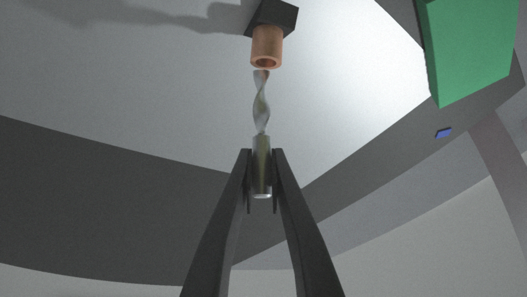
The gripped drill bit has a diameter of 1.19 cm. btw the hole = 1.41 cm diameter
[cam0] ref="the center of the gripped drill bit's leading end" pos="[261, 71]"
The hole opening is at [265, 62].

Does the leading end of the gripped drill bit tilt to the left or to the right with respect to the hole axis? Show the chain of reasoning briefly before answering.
Leading end at [261, 71]
50 mm back along its center line: [261, 141]
If it were straight, that would be at [256, 143]
The difference has a component of 5.2 px to the right
At about 1.58 px/mm, that's 5.2 / 1.58 = 3.3 mm
Its back end leans asin(3.3 / 50) = 4° that way, so its leading end points to the left
Answer: left
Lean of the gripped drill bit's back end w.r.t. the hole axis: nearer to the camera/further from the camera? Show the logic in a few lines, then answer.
If it were straight, the gripped drill bit would be seen about 65° from end-on
It's seen about 59° from end-on
Its back end leans 65 - 59 = 6° nearer to the camera, so its leading end points further from the camera
Answer: nearer
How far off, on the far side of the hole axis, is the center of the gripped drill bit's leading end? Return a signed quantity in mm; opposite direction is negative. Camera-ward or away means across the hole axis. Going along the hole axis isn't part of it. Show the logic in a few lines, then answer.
Leading end at [261, 71], hole at [265, 62]
Gap along the axis ≈ 3.4 mm
Pushed straight in, it lands at [261, 67]
Its miss has a component of 4.4 px further from the camera
Scale that way ≈ 0.64 px/mm
Offset = 4.4 / 0.64 = 6.9 mm
Answer: 6.9
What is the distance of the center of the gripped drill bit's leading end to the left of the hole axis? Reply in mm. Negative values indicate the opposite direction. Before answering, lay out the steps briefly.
Leading end at [261, 71], hole at [265, 62]
Gap along the axis ≈ 3.4 mm
Pushed straight in, it lands at [261, 67]
Its miss has a component of 3.7 px to the left
Scale that way ≈ 1.48 px/mm
Offset = 3.7 / 1.48 = 2.5 mm
Answer: 2.5
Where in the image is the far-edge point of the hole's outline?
[265, 67]
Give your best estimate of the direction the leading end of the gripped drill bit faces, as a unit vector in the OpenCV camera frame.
[0.00, -0.96, 0.28]
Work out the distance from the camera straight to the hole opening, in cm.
20.3 cm
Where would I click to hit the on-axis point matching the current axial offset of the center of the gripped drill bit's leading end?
[265, 67]
